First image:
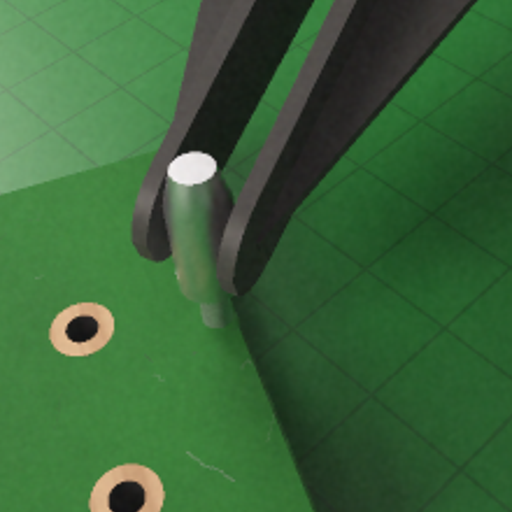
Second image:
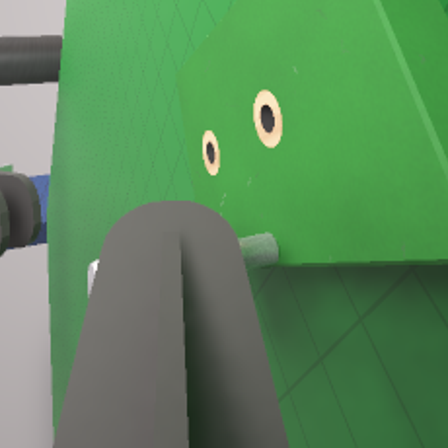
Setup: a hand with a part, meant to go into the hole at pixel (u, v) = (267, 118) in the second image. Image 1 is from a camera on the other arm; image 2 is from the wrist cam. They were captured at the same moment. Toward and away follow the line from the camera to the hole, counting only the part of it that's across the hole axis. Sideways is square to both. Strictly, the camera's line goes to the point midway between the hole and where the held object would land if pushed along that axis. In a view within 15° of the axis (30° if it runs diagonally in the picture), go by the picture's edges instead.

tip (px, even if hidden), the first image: (218, 319)
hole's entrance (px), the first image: (82, 328)
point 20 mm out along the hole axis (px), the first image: (58, 259)
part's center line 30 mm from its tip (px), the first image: (197, 199)
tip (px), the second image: (274, 247)
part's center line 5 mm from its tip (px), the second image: (253, 252)
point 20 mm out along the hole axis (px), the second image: (178, 127)
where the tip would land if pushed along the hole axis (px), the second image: (278, 246)
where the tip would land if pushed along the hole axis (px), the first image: (218, 322)

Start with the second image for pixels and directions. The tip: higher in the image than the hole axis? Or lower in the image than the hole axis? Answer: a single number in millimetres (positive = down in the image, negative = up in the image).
24.1

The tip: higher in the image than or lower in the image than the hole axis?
lower

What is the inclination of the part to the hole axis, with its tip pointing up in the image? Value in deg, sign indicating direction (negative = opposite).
0
